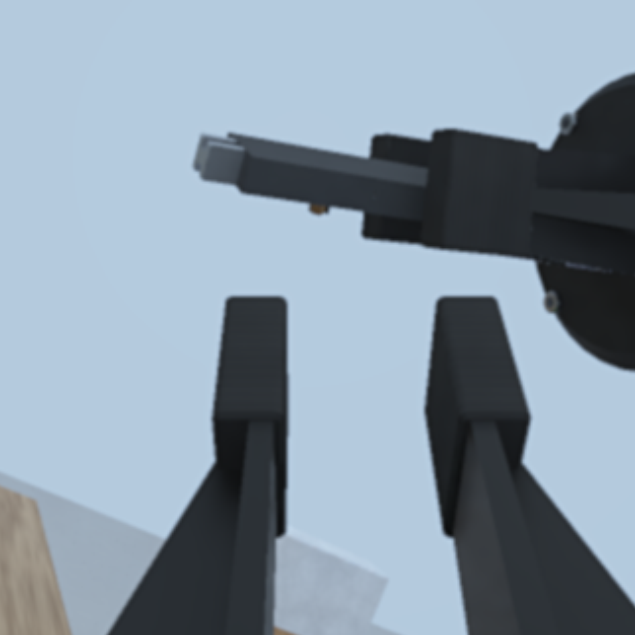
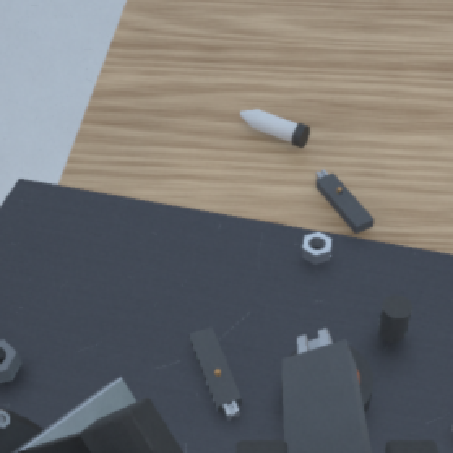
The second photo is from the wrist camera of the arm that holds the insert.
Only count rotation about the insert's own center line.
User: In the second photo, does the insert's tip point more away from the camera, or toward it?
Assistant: away
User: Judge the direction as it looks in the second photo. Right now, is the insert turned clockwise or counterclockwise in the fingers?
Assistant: counterclockwise
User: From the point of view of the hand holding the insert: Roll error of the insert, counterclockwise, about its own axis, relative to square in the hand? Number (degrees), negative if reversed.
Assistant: 20
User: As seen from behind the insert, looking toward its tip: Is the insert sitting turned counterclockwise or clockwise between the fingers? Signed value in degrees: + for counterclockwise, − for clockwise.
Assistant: 20
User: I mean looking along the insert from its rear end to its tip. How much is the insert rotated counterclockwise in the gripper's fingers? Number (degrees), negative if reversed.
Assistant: 20
